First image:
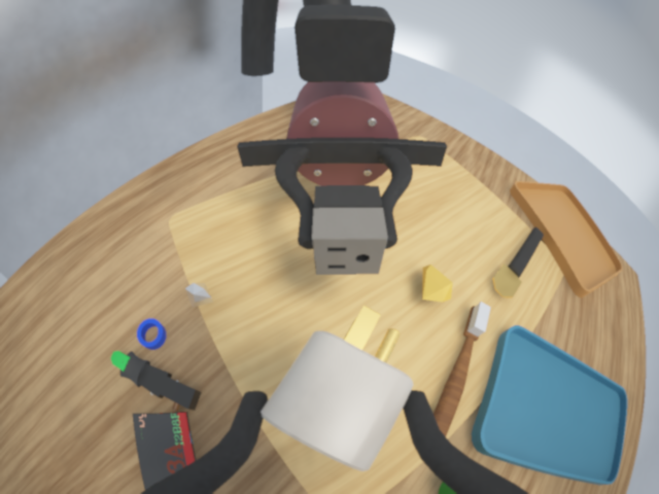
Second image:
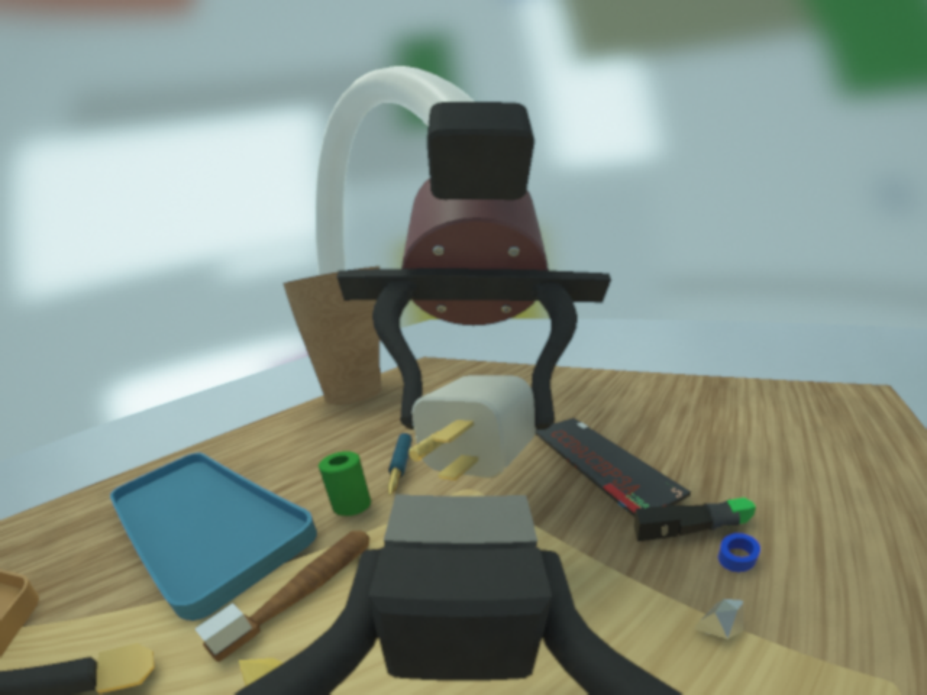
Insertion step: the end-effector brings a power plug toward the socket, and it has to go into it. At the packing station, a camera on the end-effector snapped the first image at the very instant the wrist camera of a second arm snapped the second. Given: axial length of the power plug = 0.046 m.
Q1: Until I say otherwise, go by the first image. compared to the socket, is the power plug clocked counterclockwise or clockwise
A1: clockwise
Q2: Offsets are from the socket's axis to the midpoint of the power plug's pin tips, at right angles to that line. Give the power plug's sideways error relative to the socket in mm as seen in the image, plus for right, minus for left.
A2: +10.3 mm
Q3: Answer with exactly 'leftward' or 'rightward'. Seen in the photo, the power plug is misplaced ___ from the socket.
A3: rightward
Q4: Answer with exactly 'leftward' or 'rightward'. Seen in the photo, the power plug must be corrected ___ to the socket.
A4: leftward
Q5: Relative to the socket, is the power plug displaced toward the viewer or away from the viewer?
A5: Toward the viewer
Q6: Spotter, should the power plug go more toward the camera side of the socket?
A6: No
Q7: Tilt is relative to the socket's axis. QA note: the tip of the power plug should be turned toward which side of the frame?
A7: Left
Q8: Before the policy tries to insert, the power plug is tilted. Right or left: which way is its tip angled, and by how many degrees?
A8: Right, 29 degrees
